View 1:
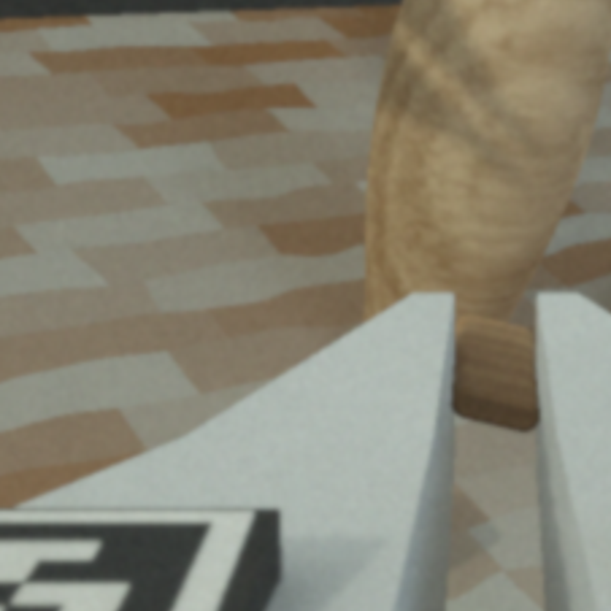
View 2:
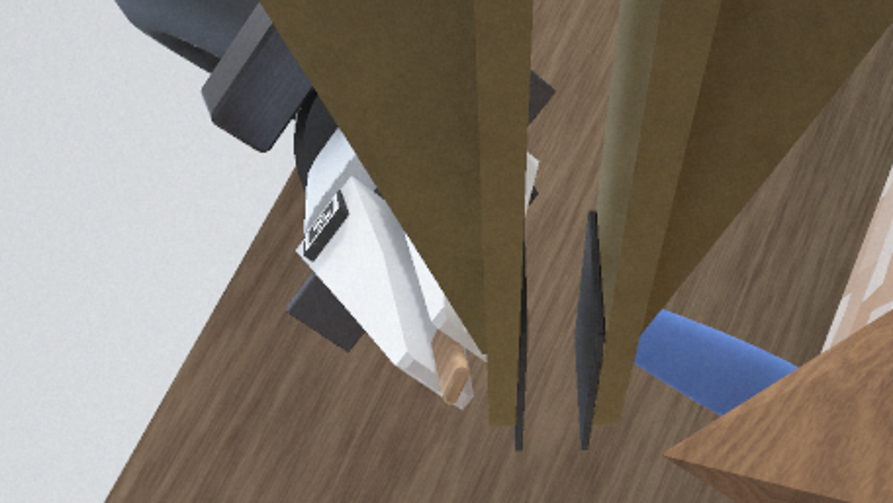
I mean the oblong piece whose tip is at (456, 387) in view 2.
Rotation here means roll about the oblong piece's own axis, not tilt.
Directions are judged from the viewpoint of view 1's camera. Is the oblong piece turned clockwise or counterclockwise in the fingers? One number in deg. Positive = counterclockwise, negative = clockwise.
-13.9
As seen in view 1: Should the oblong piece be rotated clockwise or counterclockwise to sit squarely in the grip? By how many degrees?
Counterclockwise, 13.9 degrees
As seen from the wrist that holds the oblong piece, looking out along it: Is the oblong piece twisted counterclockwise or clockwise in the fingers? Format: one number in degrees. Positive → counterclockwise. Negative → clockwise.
-13.9
